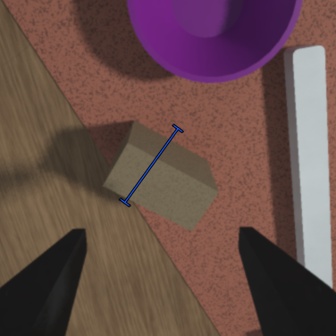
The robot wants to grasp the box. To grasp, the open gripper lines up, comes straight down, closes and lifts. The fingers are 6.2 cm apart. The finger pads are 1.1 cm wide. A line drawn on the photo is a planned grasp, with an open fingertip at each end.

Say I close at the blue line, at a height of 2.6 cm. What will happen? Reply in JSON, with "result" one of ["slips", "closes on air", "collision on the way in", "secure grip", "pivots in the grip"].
{"result": "secure grip"}
